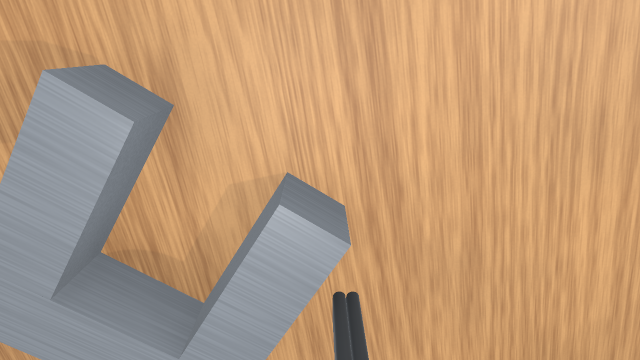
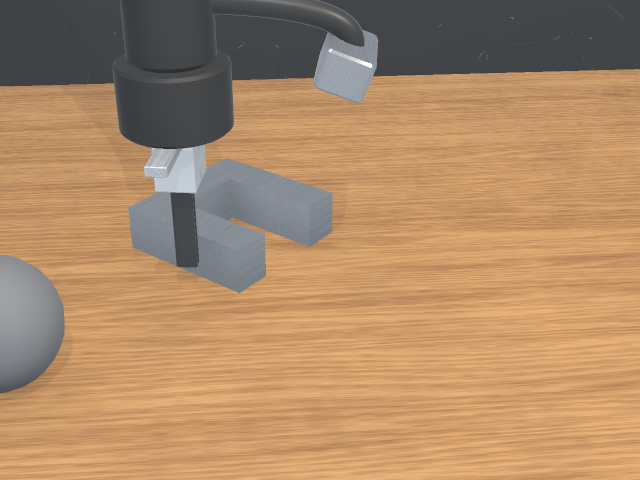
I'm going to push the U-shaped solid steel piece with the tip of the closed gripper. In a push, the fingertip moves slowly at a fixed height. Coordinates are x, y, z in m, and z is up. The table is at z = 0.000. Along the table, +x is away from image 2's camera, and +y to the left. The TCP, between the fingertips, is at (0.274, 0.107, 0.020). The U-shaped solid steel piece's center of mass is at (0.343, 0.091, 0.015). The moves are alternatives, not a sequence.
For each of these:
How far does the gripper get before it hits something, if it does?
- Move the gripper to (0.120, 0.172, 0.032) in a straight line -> All the way
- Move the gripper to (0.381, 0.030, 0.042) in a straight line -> About 0.010 m
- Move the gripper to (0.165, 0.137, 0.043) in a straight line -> All the way
